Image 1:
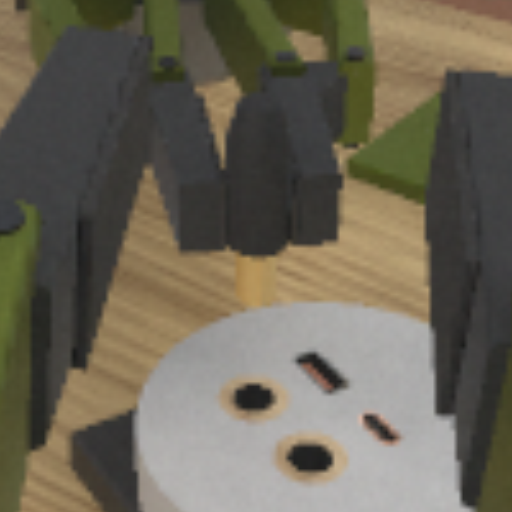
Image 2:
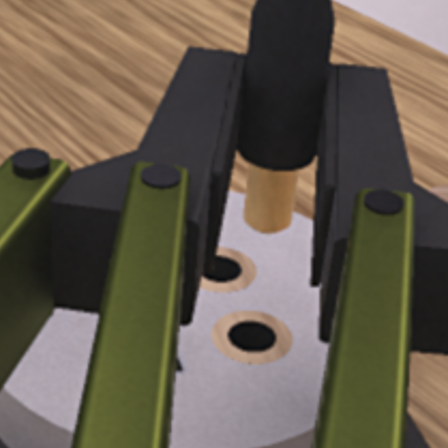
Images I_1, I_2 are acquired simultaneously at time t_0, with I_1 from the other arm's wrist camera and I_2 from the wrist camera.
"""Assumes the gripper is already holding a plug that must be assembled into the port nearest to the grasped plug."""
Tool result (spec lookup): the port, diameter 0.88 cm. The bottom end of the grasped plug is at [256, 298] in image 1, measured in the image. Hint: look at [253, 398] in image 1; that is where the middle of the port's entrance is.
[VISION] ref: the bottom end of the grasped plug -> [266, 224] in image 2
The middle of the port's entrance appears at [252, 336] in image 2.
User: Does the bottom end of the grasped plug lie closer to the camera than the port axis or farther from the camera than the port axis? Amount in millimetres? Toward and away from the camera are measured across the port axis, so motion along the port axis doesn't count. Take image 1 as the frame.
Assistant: Farther, 0.2 mm
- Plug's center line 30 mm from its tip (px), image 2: [288, 57]
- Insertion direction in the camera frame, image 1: [0.01, 0.88, 0.47]
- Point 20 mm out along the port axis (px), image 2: [263, 246]
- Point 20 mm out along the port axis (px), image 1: [255, 318]
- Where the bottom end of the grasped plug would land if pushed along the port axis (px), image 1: [253, 397]
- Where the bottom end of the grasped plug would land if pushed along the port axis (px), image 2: [251, 337]
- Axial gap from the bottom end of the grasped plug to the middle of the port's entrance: 24.7 mm

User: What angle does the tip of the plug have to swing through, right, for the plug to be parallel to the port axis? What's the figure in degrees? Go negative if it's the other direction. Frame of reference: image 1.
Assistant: 0
